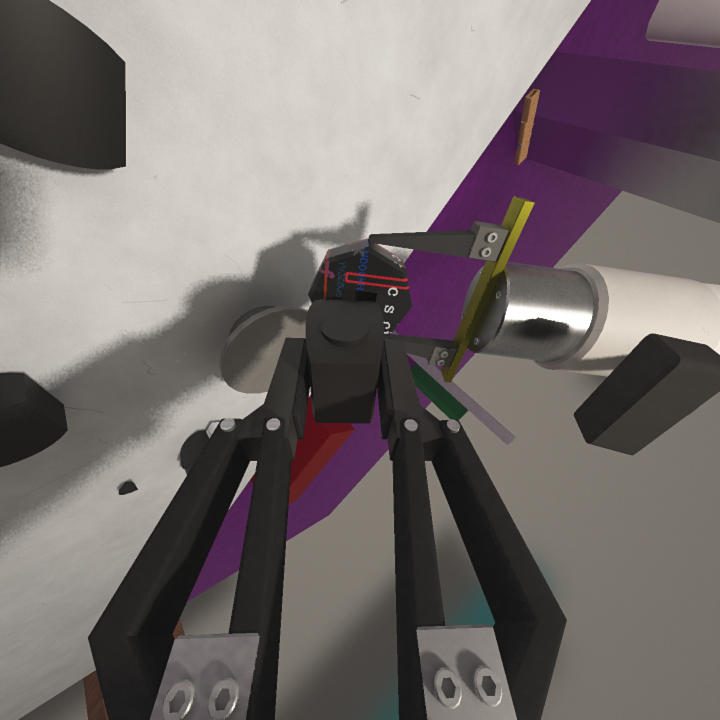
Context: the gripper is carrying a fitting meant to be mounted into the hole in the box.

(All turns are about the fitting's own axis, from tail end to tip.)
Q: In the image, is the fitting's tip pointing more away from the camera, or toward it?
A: away
